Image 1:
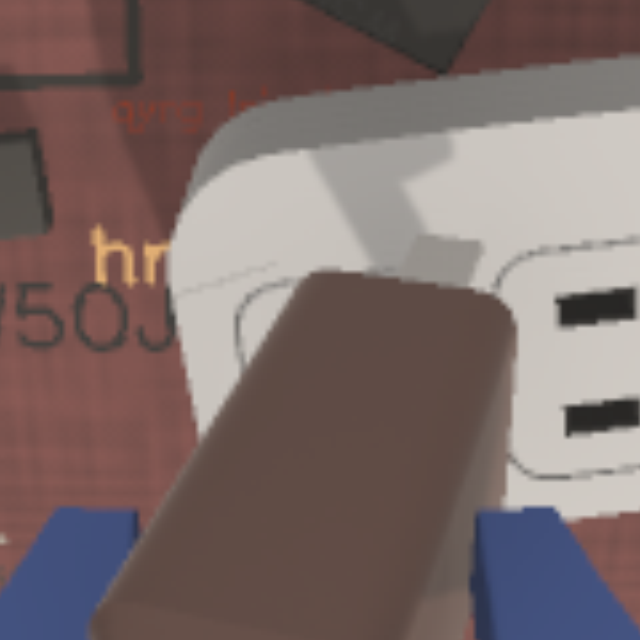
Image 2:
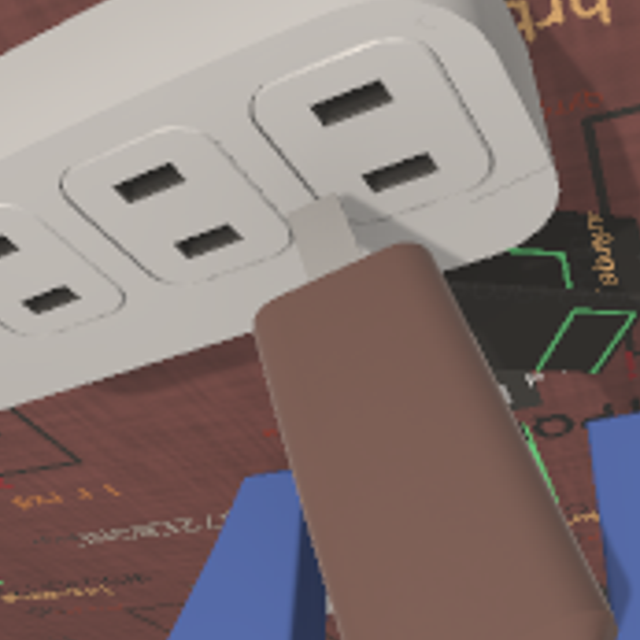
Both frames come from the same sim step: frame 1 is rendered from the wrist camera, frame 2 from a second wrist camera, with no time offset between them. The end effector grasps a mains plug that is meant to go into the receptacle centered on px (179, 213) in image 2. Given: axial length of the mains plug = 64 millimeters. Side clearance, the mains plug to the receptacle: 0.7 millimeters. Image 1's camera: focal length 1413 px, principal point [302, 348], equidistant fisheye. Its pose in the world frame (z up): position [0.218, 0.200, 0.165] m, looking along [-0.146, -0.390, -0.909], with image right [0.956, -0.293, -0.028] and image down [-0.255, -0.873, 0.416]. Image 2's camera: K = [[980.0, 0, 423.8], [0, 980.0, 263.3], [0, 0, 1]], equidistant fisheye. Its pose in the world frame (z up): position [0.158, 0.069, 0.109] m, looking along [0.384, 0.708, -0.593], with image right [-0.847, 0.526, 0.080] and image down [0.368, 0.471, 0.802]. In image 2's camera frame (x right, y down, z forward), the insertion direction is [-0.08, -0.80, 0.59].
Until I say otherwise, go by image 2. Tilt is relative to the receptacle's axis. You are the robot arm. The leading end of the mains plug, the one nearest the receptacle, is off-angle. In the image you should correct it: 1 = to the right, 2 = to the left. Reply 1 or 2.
1

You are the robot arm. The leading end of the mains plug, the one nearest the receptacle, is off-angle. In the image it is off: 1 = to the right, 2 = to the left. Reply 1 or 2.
2

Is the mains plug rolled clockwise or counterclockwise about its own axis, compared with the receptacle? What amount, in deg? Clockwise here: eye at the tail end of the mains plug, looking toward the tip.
clockwise, 9 degrees

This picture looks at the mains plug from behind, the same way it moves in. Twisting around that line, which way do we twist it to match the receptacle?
Counterclockwise.

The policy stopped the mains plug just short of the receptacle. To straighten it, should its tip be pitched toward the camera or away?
Its tip should be pitched toward the camera.

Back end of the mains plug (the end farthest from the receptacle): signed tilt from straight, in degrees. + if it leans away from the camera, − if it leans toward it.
-14°

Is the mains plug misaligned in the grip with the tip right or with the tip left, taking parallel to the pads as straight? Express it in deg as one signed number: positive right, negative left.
-17

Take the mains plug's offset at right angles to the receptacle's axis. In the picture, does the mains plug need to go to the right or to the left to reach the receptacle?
It needs to go to the left.

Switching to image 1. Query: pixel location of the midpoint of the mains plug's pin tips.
[448, 298]

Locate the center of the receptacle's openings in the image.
[600, 363]

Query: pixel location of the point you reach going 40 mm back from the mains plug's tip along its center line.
[335, 555]

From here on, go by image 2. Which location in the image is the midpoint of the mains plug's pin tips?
[330, 242]

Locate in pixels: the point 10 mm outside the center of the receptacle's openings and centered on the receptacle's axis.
[173, 280]

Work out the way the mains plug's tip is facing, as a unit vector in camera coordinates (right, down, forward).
[-0.30, -0.62, 0.72]

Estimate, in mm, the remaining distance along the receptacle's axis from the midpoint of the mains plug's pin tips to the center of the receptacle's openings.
3.0 mm

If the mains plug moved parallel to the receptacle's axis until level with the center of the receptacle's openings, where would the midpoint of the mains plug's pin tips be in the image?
[330, 223]

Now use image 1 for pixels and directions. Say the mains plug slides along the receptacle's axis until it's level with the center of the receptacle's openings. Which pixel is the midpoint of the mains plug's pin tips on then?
[446, 287]

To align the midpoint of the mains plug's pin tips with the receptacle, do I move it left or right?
right
